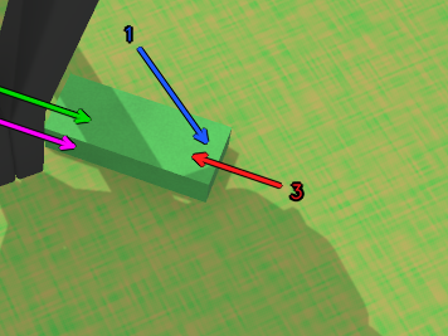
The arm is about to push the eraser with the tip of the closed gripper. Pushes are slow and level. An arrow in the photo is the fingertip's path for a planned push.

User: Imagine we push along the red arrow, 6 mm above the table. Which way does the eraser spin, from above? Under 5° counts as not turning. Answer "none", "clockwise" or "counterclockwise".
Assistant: none
